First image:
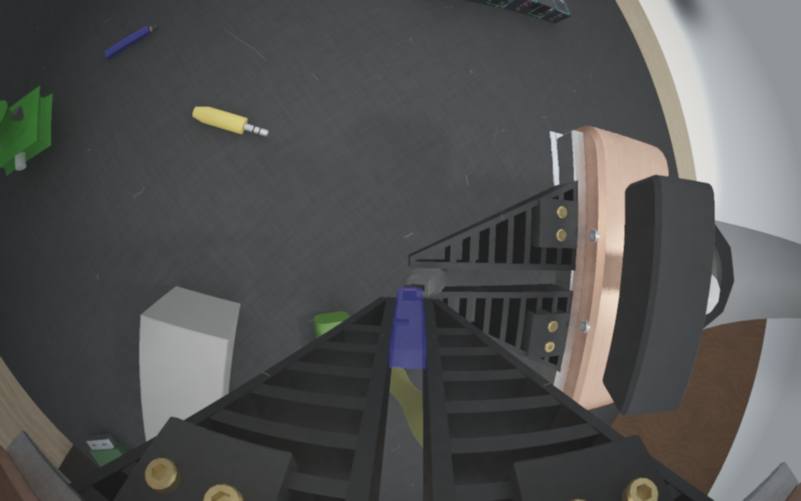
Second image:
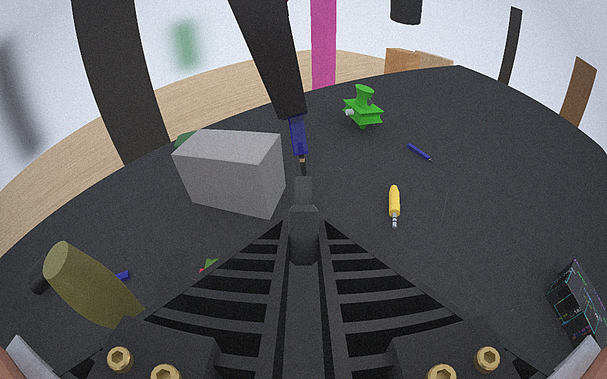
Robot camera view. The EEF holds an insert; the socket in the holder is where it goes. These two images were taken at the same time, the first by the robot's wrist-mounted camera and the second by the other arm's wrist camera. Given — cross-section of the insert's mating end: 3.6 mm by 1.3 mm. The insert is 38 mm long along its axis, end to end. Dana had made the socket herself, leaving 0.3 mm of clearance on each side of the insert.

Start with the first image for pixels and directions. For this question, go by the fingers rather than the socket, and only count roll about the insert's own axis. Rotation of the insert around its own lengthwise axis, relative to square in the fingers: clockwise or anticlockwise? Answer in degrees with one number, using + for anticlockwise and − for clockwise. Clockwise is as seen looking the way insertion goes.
0

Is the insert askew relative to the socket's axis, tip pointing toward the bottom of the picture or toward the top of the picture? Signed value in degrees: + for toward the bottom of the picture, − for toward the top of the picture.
-9

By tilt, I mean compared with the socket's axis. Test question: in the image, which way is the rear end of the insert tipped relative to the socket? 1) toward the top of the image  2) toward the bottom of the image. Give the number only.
2

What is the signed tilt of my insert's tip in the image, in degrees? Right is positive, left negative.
-15°
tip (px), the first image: (410, 286)
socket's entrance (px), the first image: (417, 287)
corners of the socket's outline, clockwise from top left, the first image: (410, 283), (424, 284), (424, 291), (410, 290)
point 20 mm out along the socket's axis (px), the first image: (394, 303)
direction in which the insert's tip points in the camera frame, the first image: [0.04, -0.22, 0.98]
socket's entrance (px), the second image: (303, 176)
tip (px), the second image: (304, 175)
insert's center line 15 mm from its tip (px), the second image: (296, 122)
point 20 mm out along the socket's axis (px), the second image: (303, 107)
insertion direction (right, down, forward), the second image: [0.00, 1.00, 0.01]
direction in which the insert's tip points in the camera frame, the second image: [0.14, 0.95, 0.28]
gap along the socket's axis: 1 mm
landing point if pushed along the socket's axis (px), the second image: (304, 177)
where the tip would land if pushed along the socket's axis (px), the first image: (410, 285)
